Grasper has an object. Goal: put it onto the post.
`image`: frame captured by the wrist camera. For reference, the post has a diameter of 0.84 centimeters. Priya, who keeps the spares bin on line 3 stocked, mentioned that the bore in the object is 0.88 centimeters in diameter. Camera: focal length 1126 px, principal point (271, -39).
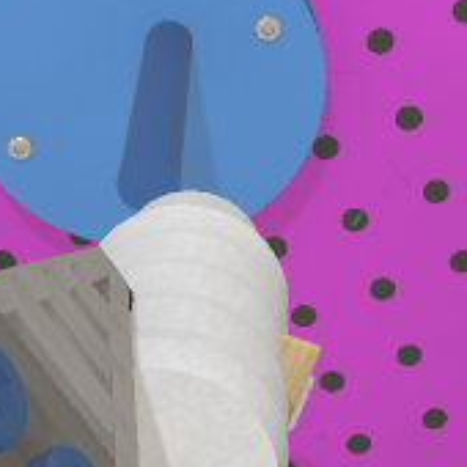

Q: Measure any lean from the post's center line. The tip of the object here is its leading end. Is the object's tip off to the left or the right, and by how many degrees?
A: The right, 3°

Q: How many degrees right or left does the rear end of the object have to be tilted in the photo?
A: 3° right.

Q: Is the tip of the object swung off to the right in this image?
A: Yes.

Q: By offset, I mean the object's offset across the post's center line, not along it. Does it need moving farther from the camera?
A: No.

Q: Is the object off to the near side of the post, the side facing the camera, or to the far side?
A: far

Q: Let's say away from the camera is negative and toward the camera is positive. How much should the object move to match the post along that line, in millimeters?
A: +2.4 mm

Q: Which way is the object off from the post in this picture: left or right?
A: right

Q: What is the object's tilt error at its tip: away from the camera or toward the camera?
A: The tip is off by 4° away from the camera.

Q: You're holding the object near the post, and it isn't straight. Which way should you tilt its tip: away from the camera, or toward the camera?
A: toward

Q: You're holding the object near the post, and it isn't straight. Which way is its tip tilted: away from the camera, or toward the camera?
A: away
